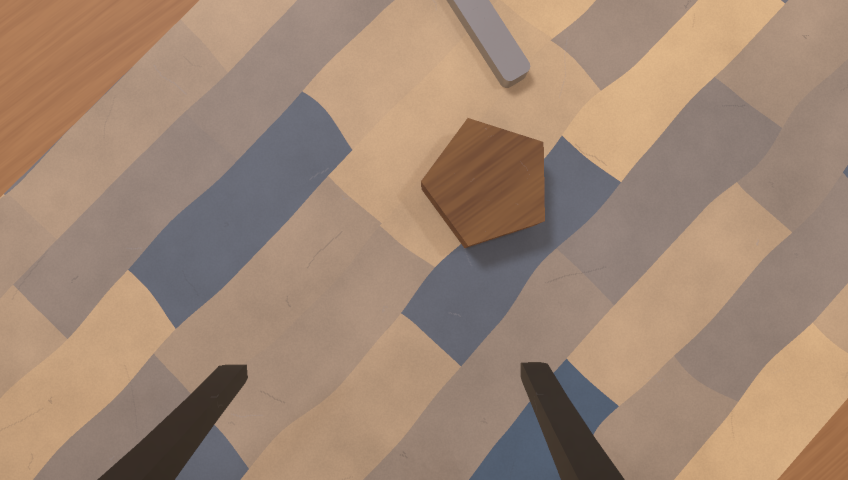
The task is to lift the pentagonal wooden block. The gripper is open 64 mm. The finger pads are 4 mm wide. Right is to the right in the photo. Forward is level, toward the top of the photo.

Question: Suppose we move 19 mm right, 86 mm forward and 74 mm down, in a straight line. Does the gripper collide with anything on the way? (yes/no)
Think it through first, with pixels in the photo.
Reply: Path of the gripper's tip: (383, 370) to (447, 114)
Height above the table: 103 mm to 30 mm
Nothing is in the way.
Answer: no
